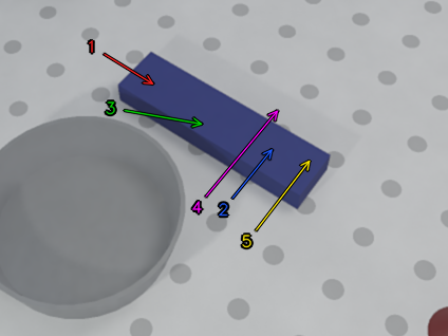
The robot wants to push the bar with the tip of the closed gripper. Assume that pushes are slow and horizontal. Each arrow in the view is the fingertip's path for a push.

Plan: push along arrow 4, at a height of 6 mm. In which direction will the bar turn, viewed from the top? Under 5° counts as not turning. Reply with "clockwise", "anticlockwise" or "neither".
anticlockwise
